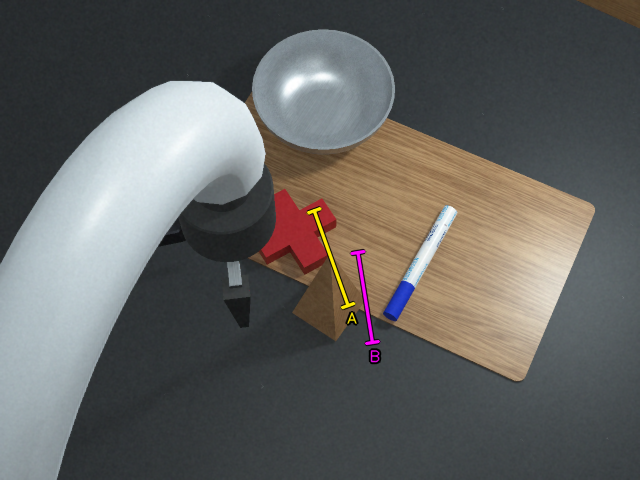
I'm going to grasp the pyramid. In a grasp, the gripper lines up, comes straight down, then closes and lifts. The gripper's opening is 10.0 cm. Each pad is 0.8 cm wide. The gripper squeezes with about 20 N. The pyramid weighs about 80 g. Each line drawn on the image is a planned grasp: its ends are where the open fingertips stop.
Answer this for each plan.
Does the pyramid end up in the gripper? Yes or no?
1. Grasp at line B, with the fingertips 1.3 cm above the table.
No
